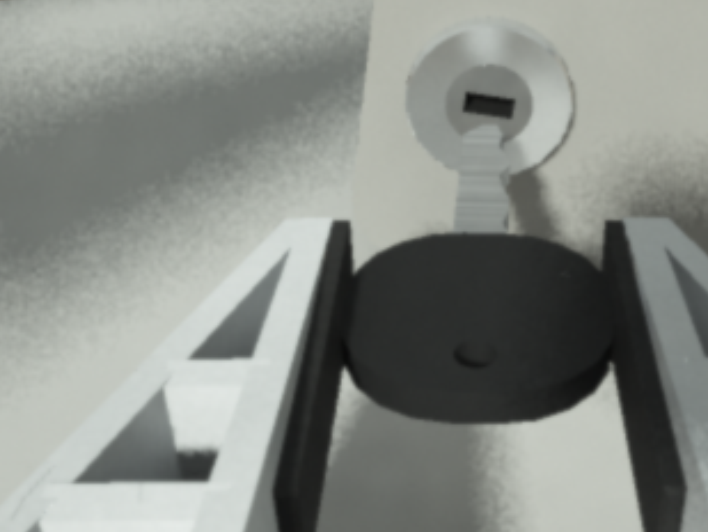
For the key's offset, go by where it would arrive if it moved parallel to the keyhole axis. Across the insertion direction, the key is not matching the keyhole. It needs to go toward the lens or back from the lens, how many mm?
Back from the lens, 1.0 mm.

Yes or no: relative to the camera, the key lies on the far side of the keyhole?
No

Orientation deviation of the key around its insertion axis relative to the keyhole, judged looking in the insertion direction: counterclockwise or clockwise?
counterclockwise

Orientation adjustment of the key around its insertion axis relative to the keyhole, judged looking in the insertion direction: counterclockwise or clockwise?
clockwise
